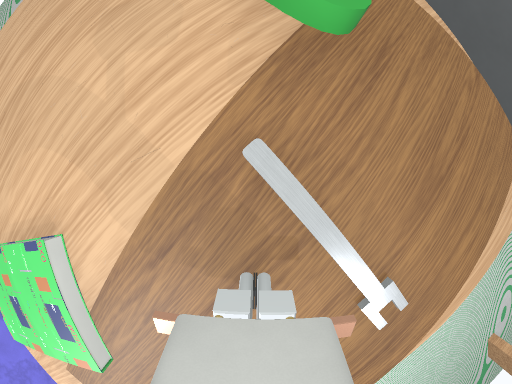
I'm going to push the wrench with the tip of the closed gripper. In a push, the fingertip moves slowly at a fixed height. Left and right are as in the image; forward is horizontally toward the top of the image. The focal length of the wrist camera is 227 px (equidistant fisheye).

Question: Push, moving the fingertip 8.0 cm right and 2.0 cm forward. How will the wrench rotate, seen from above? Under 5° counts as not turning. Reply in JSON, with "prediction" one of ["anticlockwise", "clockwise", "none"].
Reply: {"prediction": "none"}

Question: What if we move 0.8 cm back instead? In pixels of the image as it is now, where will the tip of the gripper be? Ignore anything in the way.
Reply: [255, 292]
